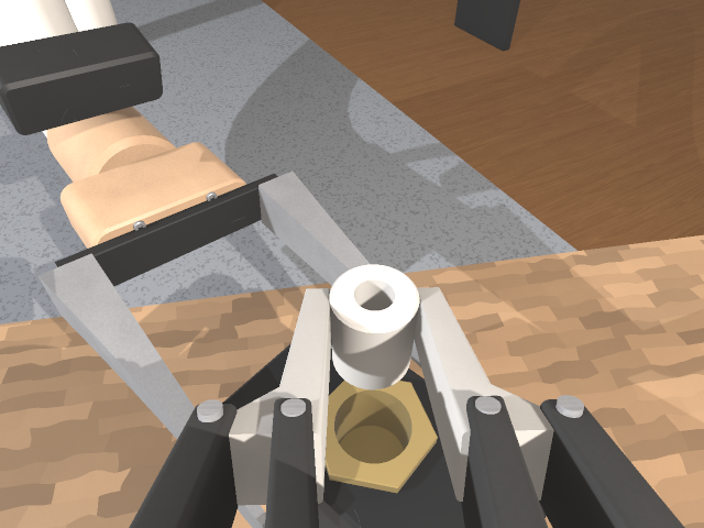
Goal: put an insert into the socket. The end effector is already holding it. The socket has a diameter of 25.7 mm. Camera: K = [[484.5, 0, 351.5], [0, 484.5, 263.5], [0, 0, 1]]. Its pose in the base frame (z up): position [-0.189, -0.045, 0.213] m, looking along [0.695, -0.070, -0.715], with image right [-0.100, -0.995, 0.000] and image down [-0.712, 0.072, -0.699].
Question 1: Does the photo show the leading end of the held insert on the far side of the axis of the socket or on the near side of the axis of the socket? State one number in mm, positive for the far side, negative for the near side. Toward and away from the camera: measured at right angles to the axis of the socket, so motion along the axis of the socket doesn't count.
+14.5
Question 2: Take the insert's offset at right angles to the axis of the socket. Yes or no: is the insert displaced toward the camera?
No
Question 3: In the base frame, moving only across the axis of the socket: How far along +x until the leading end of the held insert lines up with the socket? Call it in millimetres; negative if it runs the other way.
-14.6
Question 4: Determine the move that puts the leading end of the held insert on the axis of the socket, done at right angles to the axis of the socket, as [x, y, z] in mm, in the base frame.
[-14.6, 0.8, 0.0]
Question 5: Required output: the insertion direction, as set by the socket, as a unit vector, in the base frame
[0.00, 0.00, -1.00]
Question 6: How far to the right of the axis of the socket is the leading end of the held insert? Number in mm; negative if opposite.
-1.9
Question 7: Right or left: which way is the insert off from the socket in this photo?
It's off to the left.
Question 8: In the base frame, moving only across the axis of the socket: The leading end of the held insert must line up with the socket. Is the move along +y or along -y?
+y
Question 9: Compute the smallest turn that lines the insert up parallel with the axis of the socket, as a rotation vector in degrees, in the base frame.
[0, 0, 0]
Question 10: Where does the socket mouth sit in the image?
(373, 424)
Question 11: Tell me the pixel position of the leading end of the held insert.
(371, 354)
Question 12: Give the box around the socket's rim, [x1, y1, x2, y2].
[334, 390, 412, 463]
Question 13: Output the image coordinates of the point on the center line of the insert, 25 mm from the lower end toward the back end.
(373, 305)
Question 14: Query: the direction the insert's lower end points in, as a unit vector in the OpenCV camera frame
[0.00, 0.70, 0.72]
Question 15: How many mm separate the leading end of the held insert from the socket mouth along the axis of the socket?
19.1 mm
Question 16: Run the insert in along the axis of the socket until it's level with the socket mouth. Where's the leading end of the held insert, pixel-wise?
(369, 385)
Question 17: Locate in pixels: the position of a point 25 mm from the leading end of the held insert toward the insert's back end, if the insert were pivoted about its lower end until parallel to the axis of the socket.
(373, 305)
